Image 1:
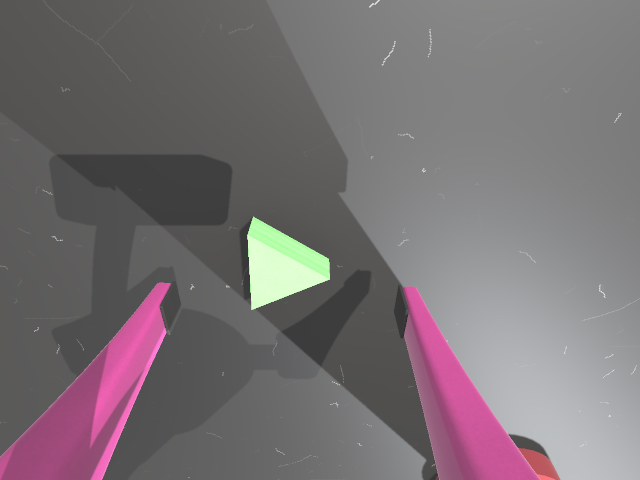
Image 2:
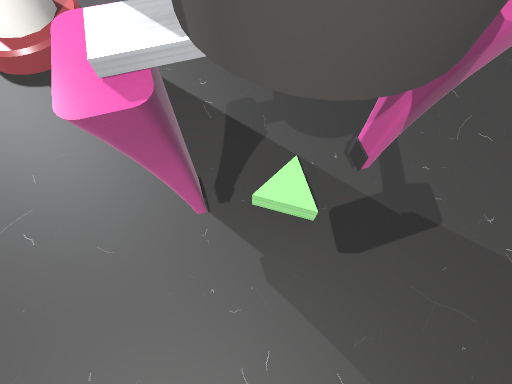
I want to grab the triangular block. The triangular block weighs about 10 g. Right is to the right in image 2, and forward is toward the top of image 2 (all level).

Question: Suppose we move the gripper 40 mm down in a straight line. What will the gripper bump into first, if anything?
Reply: The table
